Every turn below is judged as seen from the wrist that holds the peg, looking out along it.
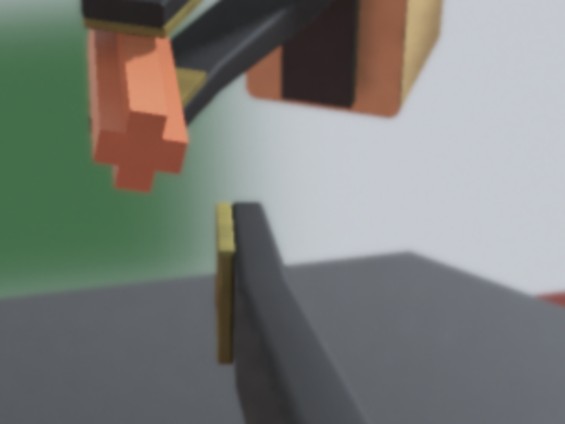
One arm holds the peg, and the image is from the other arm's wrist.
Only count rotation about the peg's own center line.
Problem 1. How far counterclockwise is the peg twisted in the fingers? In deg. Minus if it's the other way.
14
